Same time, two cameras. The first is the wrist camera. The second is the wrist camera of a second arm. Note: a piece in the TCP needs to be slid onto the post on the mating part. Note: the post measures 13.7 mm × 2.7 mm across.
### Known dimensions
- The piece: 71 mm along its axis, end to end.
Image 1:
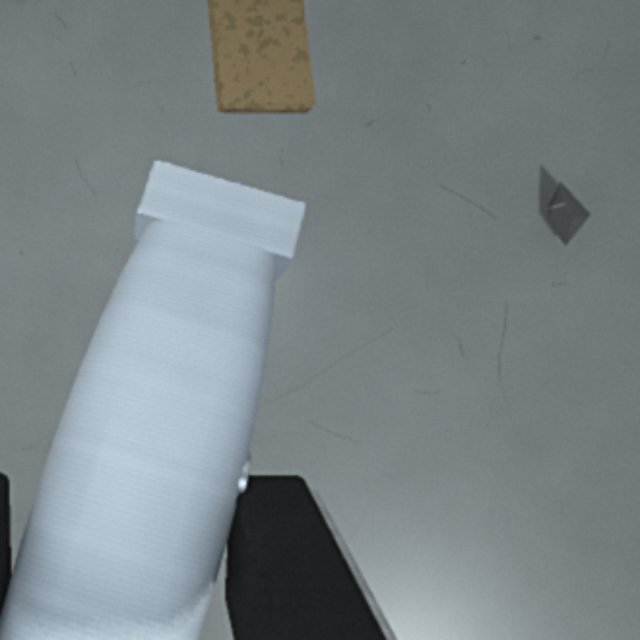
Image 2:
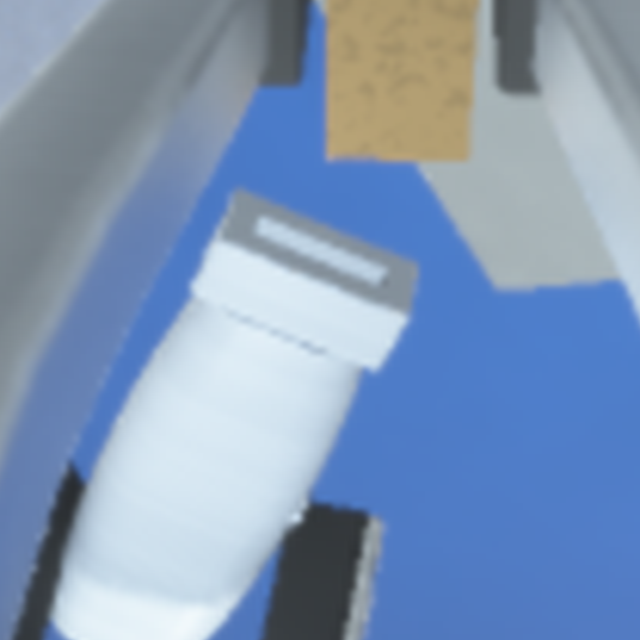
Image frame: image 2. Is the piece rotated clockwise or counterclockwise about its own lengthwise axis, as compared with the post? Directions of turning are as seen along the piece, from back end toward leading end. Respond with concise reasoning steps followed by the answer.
Across its leading end, its midline runs from (227, 210) to (415, 290)
Matched to the post, that would run from (225, 217) to (416, 282)
So it's rolled about 7° counterclockwise
=> counterclockwise
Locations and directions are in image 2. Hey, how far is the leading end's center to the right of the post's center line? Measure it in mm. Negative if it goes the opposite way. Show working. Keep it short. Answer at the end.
Leading end at (321, 251), post at (397, 156)
Gap along the axis ≈ 12.6 mm
Pushed straight on, it lands at (321, 154)
Its miss has a component of 75.8 px left
Scale that way ≈ 10.37 px/mm
Offset = 75.8 / 10.37 = 7.3 mm
=> -7.3
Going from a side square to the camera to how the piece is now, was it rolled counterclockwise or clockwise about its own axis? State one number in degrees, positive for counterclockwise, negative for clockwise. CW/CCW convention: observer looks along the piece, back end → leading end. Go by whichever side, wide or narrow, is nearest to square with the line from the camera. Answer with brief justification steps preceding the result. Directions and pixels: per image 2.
Across its leading end, its midline runs from (227, 210) to (415, 290)
Square to the camera, that would run from (230, 204) to (413, 296)
So it's rolled about 6° clockwise
=> -6
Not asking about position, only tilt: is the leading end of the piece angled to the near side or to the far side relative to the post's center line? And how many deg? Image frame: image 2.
2 degrees to the far side
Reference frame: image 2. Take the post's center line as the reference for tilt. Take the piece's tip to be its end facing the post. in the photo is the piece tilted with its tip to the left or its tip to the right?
right
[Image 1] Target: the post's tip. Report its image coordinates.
(266, 111)
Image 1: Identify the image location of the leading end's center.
(225, 195)
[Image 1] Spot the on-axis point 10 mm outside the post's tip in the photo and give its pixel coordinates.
(274, 177)
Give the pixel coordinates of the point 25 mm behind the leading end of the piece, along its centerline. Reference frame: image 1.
(174, 368)
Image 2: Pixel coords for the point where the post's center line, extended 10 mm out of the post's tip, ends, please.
(394, 234)
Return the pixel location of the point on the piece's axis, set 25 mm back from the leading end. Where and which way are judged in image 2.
(238, 408)
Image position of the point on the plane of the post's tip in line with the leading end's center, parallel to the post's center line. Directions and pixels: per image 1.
(217, 110)
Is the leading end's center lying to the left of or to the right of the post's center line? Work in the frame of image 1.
left
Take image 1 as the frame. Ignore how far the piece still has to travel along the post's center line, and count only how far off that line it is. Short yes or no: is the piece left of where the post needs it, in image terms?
Yes
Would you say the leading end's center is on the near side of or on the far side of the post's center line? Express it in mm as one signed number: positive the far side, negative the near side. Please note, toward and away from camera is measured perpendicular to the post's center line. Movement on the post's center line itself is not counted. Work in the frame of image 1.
-2.6
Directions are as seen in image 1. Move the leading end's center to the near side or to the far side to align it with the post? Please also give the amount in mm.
2.6 mm to the far side
